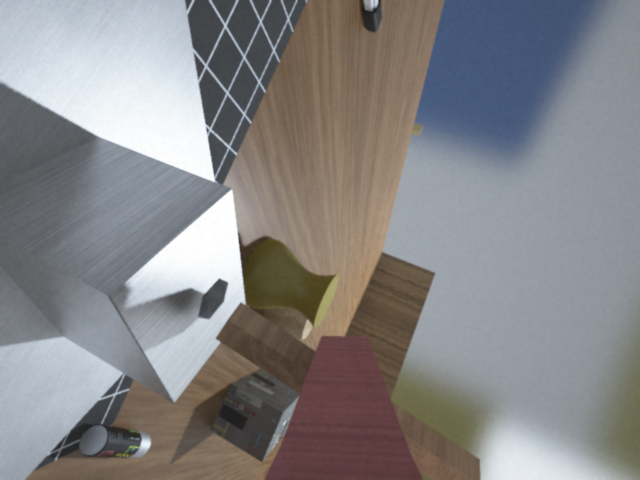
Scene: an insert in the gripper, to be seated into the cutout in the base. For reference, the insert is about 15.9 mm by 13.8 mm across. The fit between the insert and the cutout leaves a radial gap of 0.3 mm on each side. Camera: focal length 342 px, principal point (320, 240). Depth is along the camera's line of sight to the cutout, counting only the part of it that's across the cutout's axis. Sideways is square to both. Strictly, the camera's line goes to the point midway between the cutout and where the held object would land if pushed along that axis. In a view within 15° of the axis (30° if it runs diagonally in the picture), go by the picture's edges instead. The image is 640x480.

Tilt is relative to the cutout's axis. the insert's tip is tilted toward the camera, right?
yes
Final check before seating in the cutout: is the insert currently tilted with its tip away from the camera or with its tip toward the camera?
It is tilted with its tip 19.6° toward the camera.
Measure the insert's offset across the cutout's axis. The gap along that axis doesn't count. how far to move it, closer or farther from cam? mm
farther, 2.0 mm
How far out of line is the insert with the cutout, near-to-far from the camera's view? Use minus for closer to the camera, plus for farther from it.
-2.0 mm
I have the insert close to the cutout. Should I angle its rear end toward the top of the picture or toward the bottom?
Top
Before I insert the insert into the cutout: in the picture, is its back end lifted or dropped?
Dropped
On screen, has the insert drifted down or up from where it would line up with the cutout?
Down
